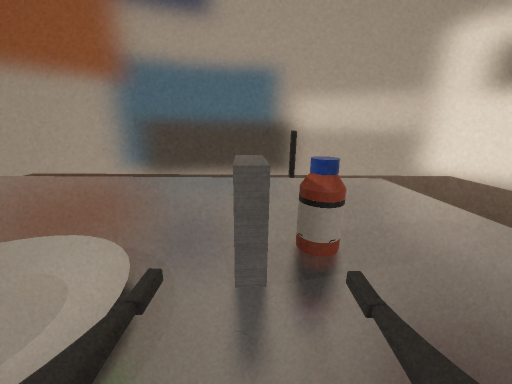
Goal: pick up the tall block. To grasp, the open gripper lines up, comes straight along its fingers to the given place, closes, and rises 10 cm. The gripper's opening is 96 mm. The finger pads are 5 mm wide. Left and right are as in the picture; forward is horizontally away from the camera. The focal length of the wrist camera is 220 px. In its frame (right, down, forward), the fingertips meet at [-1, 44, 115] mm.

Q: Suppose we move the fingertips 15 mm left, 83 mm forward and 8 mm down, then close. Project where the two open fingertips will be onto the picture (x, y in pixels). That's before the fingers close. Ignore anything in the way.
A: [184, 222] and [291, 224]

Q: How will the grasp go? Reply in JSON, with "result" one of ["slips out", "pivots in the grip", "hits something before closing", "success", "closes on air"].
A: {"result": "success"}
